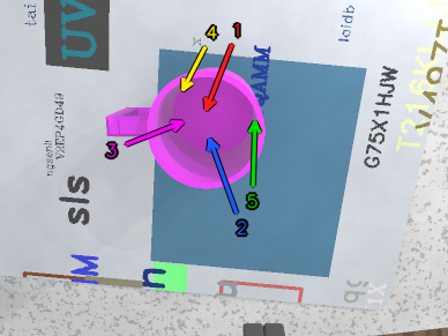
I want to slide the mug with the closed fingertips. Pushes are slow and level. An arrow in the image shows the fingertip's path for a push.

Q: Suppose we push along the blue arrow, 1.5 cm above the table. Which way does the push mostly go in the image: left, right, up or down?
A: up

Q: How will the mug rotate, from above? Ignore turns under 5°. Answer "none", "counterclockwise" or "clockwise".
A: none
